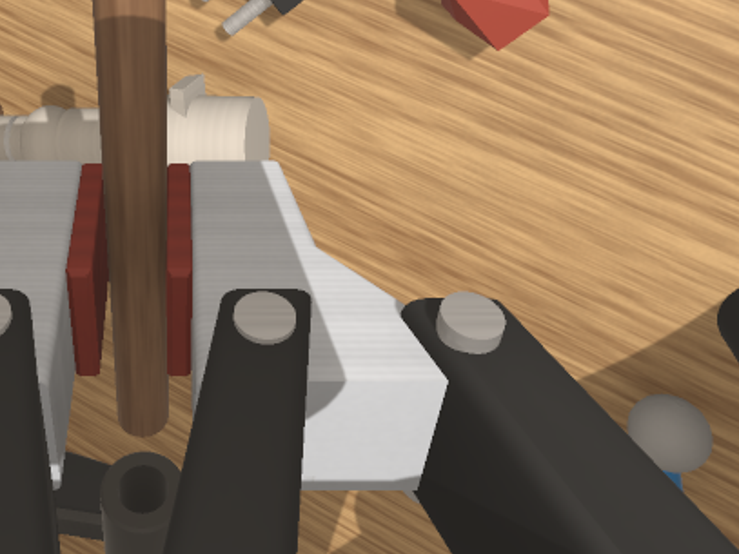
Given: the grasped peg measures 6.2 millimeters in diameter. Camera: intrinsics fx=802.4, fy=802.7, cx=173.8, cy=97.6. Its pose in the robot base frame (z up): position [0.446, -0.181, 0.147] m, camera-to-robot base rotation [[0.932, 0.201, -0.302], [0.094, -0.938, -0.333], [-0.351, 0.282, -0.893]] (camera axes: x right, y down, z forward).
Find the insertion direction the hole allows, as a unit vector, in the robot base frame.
[0.00, -0.97, -0.25]
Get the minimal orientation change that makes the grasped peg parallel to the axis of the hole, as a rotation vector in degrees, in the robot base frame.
[0, 0, 0]
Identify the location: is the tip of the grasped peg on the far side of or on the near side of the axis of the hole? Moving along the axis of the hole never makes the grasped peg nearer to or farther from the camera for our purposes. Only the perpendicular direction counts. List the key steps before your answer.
Leading end at (143,416), hole at (142,488)
Gap along the axis ≈ 12.0 mm
Pushed straight in, it lands at (145,474)
Its miss has a component of 14.1 px to the far side
Scale that way ≈ 7.35 px/mm
Offset = 14.1 / 7.35 = 1.9 mm
Final answer: Far side
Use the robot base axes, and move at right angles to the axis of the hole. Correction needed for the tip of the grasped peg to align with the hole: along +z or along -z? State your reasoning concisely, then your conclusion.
Move right ≈ -0.3 mm, along [0.91, 0.11, -0.41]
Move to the far side ≈ -1.9 mm, along [-0.42, 0.22, -0.88]
z: -0.3 × -0.41 + -1.9 × -0.88 = 1.8 mm
Final answer: +z
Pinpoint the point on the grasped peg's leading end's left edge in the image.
(117,417)
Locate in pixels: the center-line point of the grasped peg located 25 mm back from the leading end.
(138,266)
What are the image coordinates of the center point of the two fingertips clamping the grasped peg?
(137,213)
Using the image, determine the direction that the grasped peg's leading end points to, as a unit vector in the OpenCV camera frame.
[0.00, 0.84, 0.54]
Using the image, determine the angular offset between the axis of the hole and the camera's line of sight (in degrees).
31°
